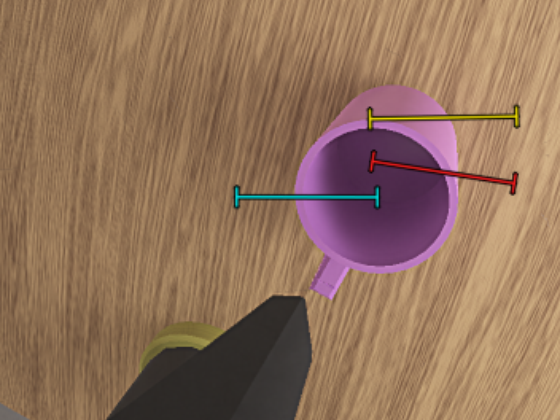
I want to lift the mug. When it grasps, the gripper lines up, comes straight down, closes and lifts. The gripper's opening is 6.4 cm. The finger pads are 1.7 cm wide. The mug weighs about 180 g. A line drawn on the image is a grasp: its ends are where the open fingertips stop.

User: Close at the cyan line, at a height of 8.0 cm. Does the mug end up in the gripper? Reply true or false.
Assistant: true
